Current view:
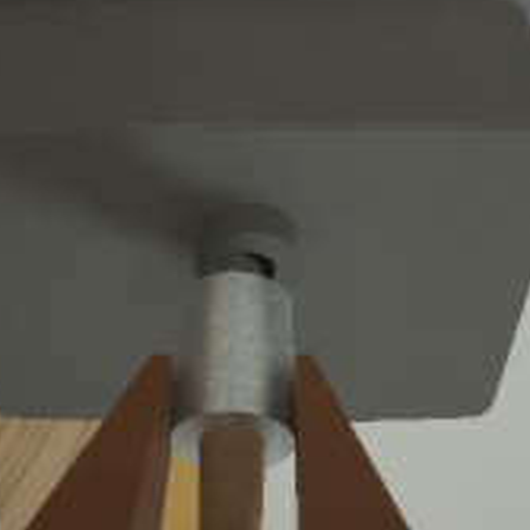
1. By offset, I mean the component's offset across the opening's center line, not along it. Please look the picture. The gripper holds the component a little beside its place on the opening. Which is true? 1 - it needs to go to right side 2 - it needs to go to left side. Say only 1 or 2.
1

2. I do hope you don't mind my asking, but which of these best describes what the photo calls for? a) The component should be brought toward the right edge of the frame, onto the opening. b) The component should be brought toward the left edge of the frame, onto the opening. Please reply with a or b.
a
